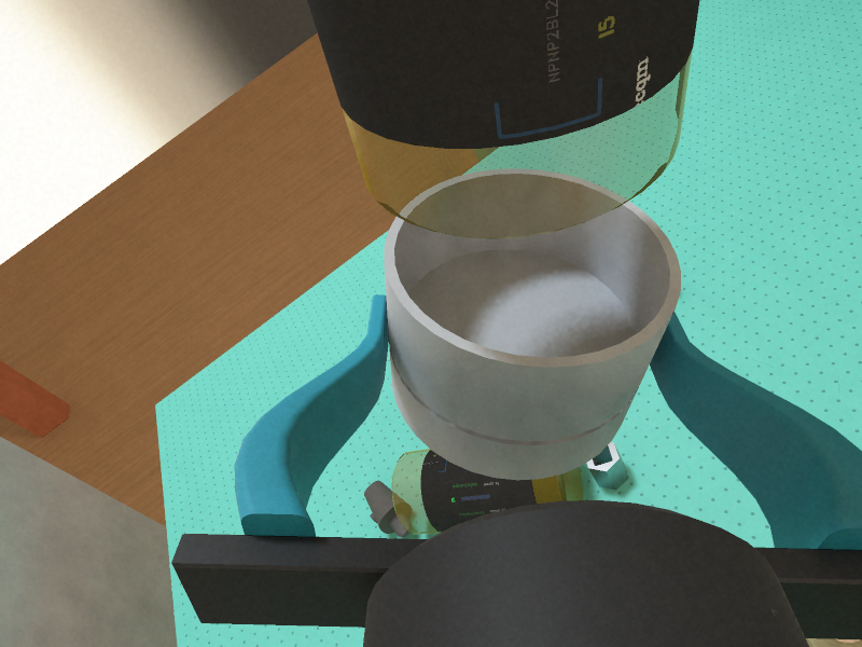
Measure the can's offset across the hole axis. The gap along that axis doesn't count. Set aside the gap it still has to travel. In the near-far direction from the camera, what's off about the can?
It's too near the camera.
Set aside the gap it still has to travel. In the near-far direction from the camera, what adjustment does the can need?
Move it farther from the camera.
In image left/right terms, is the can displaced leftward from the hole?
Yes
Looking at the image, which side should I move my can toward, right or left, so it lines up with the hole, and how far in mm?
Right, 7.2 mm
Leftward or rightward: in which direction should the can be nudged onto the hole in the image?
Rightward
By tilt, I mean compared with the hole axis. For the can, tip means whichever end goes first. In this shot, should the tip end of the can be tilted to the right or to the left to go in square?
It should be tilted to the left.
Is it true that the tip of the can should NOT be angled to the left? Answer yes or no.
no
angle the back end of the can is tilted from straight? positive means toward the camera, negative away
+2°
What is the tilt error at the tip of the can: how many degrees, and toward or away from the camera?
2° away from the camera
